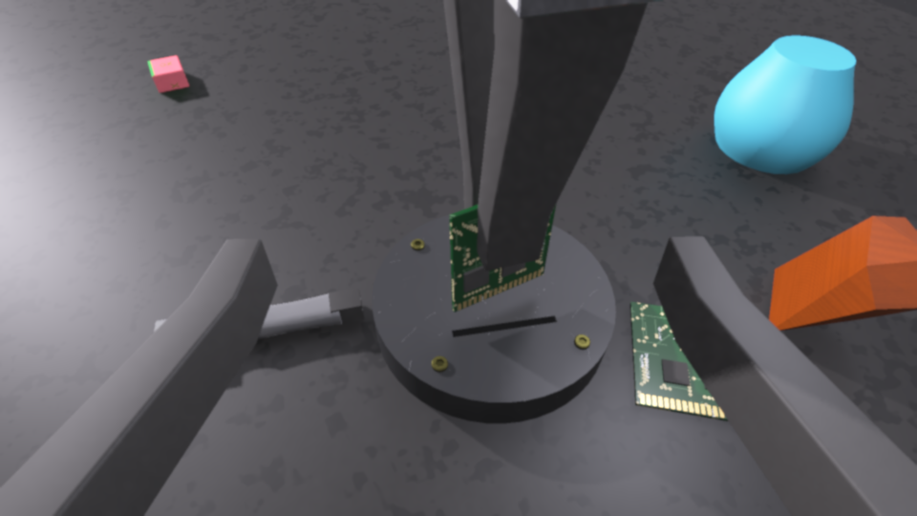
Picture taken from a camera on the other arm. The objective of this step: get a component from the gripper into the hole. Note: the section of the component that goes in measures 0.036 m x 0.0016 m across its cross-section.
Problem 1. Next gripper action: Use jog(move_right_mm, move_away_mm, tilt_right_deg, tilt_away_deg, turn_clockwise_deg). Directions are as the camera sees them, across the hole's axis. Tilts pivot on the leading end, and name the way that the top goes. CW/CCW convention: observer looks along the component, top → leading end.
jog(3.6, -8.8, 1, 1, 17)

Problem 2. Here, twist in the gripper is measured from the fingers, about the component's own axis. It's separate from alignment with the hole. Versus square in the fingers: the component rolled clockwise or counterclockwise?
counterclockwise
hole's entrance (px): [505, 326]
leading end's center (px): [499, 291]
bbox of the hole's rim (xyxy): [451, 315, 557, 337]
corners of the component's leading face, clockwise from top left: [452, 309], [541, 272], [543, 275], [454, 313]
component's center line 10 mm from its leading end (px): [500, 273]
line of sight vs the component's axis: 38°
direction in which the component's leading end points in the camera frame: [0.01, 0.66, 0.75]
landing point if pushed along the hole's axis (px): [497, 305]
